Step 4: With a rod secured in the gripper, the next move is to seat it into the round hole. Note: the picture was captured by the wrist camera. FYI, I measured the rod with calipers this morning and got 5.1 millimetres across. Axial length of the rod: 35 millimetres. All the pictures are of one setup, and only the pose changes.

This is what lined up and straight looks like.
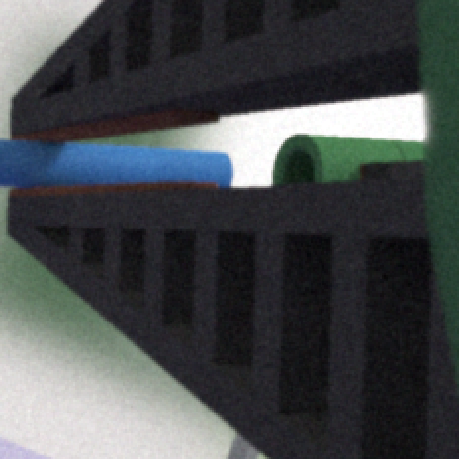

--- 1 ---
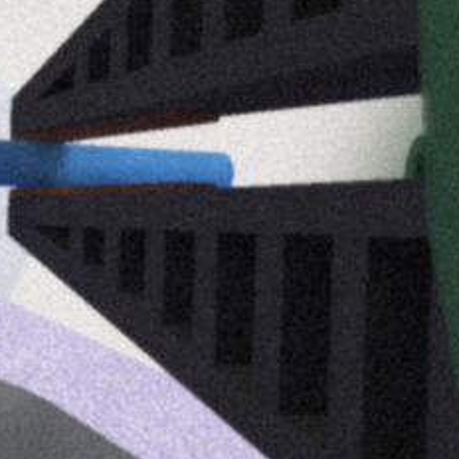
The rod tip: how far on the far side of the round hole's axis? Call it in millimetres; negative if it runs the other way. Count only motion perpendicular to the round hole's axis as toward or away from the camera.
2.6

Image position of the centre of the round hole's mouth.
(421, 179)

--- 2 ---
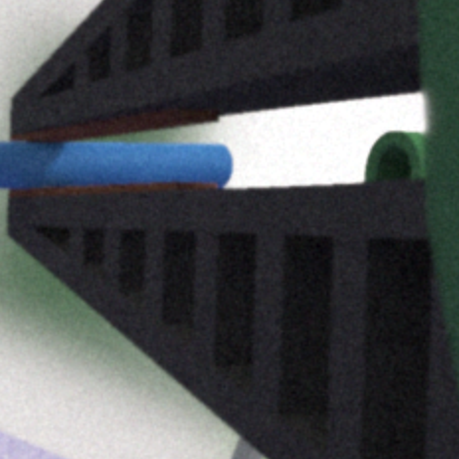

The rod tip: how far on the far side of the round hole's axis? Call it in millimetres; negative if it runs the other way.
0.1

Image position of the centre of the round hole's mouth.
(391, 173)

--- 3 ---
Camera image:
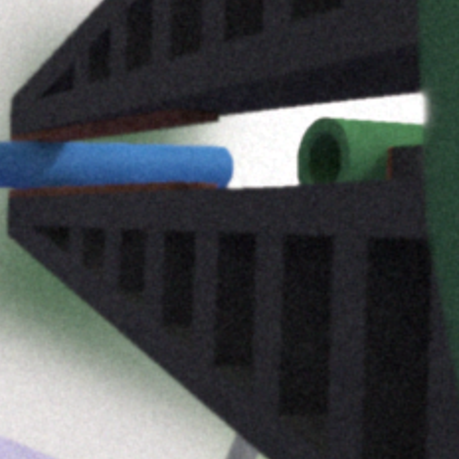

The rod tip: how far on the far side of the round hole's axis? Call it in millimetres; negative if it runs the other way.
2.2

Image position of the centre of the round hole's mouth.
(321, 161)
